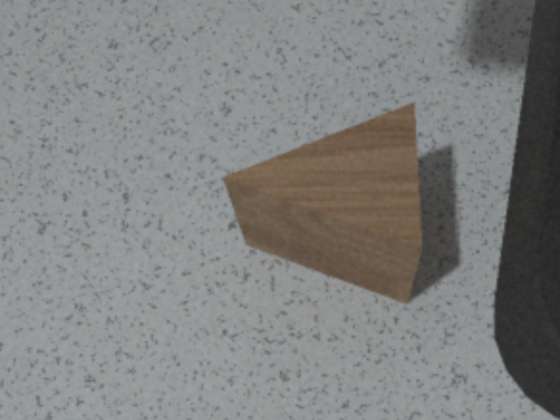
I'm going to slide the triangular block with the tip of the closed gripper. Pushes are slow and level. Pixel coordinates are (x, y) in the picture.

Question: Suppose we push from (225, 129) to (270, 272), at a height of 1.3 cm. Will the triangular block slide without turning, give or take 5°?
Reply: No
